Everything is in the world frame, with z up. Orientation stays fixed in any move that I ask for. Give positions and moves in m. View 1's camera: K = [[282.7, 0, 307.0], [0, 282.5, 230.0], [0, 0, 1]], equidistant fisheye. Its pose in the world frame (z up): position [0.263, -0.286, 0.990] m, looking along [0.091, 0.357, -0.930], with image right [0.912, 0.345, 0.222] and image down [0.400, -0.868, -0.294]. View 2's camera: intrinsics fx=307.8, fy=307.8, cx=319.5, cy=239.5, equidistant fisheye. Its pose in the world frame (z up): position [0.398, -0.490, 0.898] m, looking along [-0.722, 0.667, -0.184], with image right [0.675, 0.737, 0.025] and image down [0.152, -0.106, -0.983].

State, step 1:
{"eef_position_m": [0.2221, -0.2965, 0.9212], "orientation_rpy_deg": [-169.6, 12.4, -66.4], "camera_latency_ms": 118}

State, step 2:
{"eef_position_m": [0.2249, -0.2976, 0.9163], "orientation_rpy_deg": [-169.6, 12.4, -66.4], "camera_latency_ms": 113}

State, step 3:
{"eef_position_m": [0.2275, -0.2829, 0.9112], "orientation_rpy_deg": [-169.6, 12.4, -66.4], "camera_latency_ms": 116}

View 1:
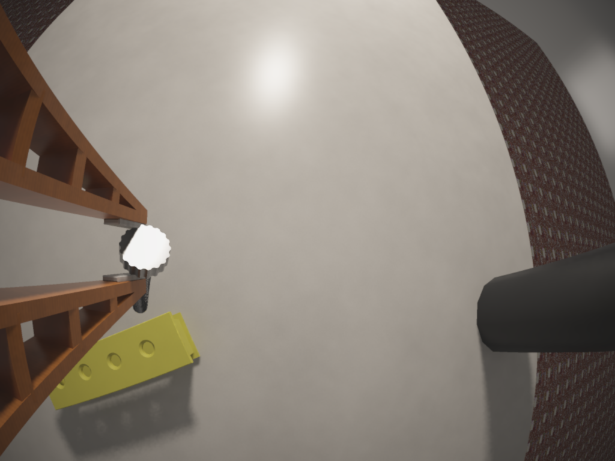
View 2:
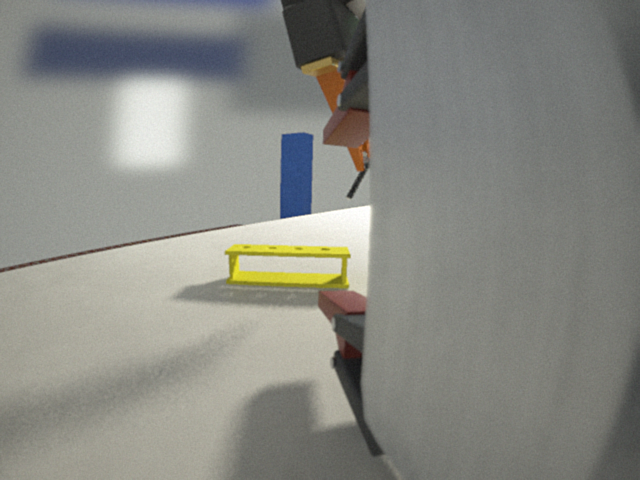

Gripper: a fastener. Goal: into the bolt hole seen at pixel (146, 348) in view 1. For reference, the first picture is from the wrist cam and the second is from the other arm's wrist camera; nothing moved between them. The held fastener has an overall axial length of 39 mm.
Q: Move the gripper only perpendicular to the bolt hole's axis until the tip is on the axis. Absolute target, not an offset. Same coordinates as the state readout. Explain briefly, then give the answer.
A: Now at [0.2275, -0.2829, 0.9112]
Move by [-0.0022, -0.0235, 0.0000]
x: 0.2275 - 0.0022 = 0.2253
y: -0.2829 - 0.0235 = -0.3064
z: 0.9112 + 0.0000 = 0.9112
Answer: [0.2253, -0.3064, 0.9112]
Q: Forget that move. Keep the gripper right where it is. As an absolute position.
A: [0.2275, -0.2829, 0.9112]
